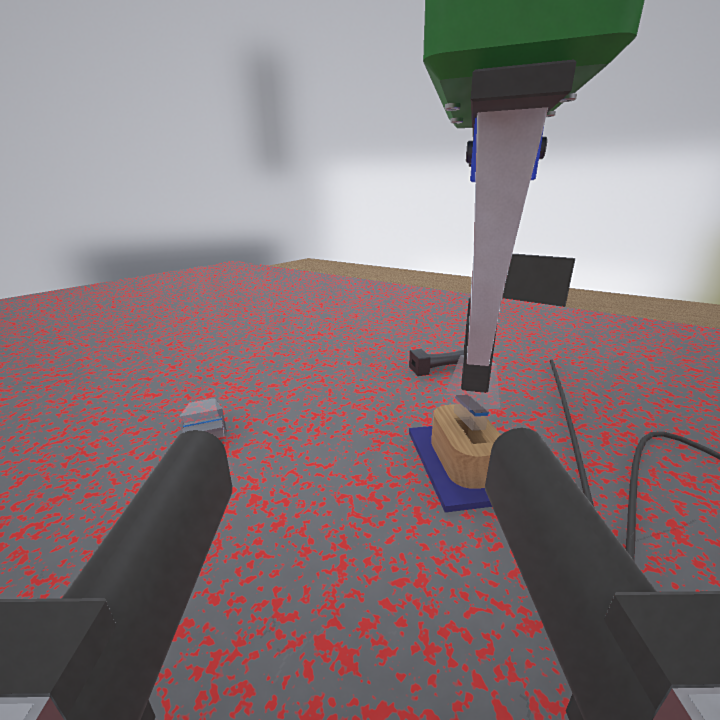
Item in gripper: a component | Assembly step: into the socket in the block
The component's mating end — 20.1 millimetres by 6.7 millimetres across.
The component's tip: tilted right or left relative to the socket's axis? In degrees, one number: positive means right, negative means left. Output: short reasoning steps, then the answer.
Tip at x=468, y=420
10 mm back along its center line: x=471, y=402
If it were straight, that would be at x=471, y=403
The difference has a component of 0.5 px right
At about 2.17 px/mm, that's 0.5 / 2.17 = 0.2 mm
Its tail end leans asin(0.2 / 10) = 1° that way, so its tip points left
Final answer: -1

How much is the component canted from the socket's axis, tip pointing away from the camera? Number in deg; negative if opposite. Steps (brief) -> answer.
Tip at x=468, y=420
10 mm back along its center line: x=471, y=402
If it were straight, that would be at x=471, y=403
The difference has a component of 1.0 px away from the camera
At about 1.01 px/mm, that's 1.0 / 1.01 = 1.0 mm
Its tail end leans asin(1.0 / 10) = 6° that way, so its tip points towards the camera
Final answer: -6

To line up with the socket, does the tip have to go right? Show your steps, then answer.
Tip at x=468, y=420, socket at x=471, y=429
Gap along the axis ≈ 1.9 mm
Pushed straight in, it lands at x=468, y=423
Its miss has a component of 3.6 px left
Scale that way ≈ 2.15 px/mm
Offset = 3.6 / 2.15 = 1.7 mm
Final answer: yes

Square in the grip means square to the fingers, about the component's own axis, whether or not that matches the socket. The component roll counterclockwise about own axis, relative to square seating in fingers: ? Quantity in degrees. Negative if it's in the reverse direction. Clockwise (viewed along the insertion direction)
28

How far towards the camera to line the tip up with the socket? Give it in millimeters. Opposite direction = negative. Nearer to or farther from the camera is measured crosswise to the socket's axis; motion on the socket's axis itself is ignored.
4.5

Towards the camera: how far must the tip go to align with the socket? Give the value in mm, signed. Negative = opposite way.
4.5

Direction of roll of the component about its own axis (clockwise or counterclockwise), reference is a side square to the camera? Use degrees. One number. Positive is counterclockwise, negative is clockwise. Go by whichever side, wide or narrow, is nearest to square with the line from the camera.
32

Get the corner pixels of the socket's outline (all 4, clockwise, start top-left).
x=456, y=418, x=469, y=417, x=487, y=441, x=473, y=442

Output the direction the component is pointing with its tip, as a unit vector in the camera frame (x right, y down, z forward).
[-0.04, 0.95, 0.32]

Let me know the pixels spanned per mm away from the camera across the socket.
1.1

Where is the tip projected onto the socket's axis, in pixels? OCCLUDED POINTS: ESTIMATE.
x=471, y=426
